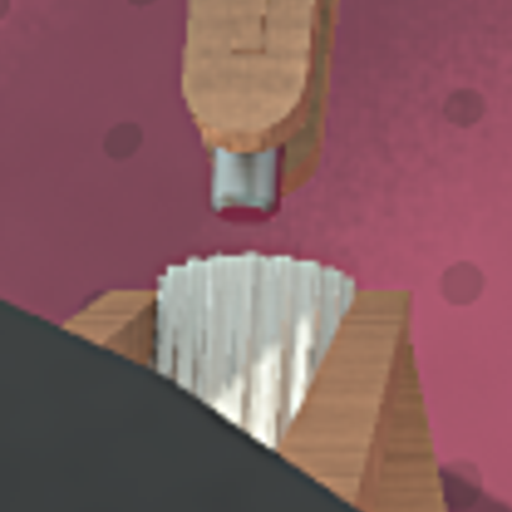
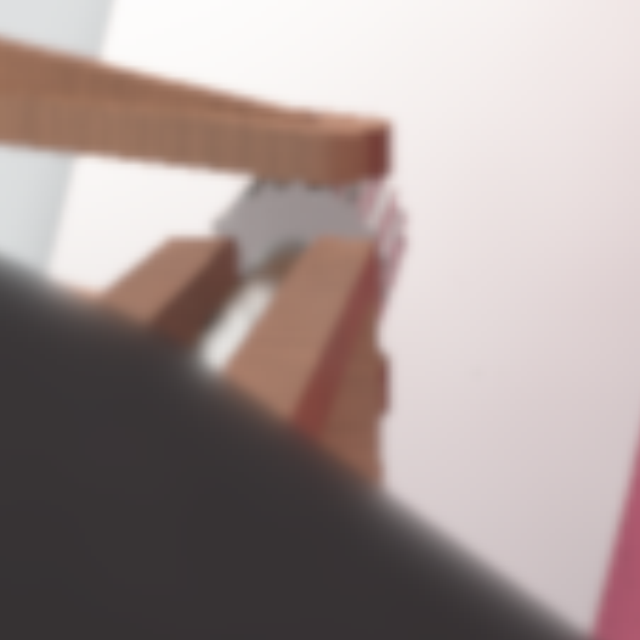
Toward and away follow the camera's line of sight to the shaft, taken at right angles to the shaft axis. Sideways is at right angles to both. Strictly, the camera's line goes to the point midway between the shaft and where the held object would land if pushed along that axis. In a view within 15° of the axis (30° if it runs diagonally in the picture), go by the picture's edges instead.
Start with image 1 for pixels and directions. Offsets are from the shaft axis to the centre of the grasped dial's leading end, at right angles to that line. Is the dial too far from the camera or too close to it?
Too close to the camera, by 1.4 mm.

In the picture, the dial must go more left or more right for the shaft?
More left

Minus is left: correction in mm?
-2.2 mm
